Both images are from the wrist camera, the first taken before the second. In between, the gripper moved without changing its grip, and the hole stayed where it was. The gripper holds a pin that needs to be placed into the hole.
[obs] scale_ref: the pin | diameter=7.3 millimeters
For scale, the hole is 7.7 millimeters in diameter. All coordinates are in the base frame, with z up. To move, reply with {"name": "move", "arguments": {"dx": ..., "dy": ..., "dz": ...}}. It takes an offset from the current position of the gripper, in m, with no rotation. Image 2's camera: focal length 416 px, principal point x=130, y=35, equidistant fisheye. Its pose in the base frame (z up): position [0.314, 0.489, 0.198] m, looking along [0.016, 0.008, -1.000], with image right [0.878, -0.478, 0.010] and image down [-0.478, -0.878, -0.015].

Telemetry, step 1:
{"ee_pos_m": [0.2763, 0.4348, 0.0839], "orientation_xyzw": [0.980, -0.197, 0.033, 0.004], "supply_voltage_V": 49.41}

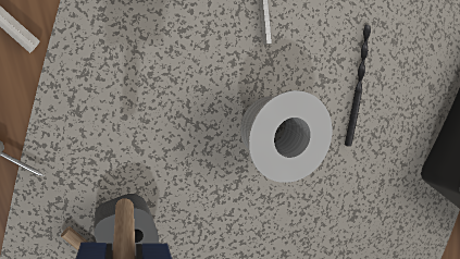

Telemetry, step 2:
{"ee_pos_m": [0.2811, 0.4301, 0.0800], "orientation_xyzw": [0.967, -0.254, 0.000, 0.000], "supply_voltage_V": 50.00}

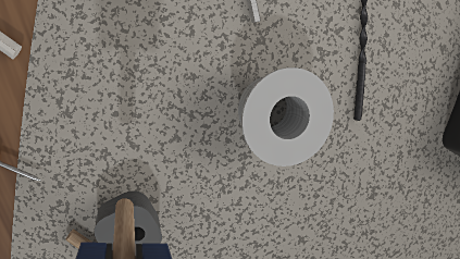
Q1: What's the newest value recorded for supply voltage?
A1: 50.00 V
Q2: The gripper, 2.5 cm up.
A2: {"name": "move", "arguments": {"dx": 0.0000, "dy": 0.0000, "dz": 0.0250}}
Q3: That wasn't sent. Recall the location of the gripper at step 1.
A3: [0.2763, 0.4348, 0.0839]
